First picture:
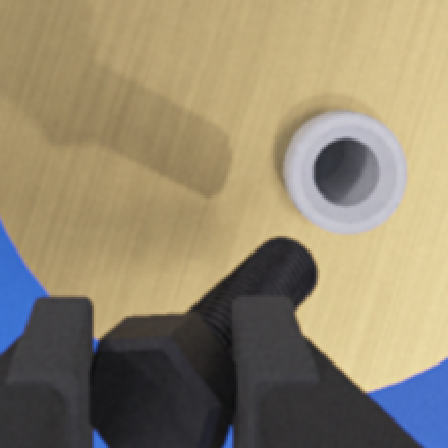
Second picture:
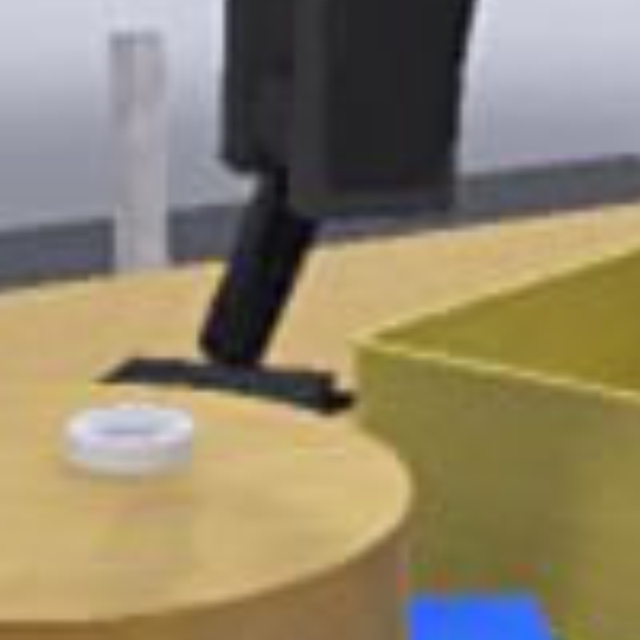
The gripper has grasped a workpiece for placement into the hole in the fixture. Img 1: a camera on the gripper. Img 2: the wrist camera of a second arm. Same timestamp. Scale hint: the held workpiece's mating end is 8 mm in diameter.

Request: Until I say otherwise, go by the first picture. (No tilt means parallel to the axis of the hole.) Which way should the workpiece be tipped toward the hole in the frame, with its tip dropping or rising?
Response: dropping
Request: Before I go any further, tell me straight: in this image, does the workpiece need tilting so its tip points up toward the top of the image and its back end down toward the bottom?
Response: No
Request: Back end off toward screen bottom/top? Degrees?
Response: Toward screen bottom, 8°
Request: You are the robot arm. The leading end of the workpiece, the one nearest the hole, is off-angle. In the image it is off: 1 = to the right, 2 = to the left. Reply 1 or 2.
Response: 1
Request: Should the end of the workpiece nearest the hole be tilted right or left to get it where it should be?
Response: left
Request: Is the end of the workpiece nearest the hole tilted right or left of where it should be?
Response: right
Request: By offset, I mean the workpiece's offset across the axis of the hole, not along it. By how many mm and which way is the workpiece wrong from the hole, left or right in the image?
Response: 9.6 mm left
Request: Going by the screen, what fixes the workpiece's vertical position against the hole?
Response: Bring it higher
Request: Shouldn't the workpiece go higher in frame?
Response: Yes
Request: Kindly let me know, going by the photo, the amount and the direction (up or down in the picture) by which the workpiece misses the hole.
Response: Down, 8.8 mm
